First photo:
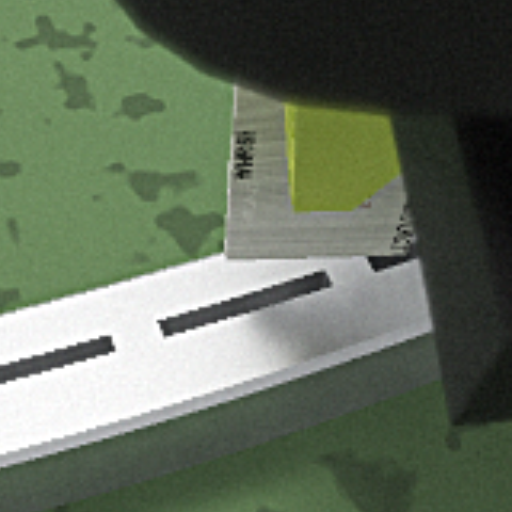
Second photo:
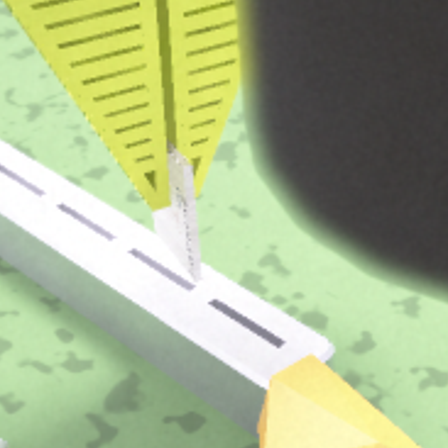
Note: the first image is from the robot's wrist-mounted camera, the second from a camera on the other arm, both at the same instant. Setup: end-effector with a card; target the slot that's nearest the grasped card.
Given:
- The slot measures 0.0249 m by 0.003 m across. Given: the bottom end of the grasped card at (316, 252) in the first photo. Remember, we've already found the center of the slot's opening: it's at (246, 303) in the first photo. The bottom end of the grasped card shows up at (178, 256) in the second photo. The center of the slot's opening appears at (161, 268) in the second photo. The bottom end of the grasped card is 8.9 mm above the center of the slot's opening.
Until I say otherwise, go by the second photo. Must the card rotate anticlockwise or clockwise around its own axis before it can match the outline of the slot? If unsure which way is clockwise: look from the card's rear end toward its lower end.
anticlockwise
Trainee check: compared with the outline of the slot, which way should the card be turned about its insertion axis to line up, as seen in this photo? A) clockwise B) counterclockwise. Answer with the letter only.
B
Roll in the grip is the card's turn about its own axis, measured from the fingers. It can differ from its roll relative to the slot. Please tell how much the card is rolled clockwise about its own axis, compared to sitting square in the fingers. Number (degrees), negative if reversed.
0
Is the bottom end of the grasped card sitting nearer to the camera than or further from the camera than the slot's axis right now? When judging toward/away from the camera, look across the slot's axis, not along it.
nearer
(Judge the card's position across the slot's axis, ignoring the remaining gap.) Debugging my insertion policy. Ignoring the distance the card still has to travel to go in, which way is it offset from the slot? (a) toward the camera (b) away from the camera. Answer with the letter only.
a
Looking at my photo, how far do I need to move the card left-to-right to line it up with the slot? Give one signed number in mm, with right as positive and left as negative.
-4.7 mm
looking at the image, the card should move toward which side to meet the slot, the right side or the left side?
the left side
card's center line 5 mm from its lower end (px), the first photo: (320, 229)
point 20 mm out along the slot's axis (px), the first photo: (256, 214)
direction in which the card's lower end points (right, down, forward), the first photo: [0.02, 0.66, 0.75]
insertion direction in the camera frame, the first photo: [0.02, 0.66, 0.75]
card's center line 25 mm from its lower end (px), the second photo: (168, 168)
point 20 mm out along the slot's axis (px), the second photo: (152, 203)
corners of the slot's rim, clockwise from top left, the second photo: (125, 251), (134, 246), (197, 286), (189, 292)
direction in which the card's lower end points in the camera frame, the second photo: [0.00, 0.74, 0.67]
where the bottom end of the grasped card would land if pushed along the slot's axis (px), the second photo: (181, 284)
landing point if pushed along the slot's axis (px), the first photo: (308, 289)
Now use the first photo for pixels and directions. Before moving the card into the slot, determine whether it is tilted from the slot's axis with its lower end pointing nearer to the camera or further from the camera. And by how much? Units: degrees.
0 degrees
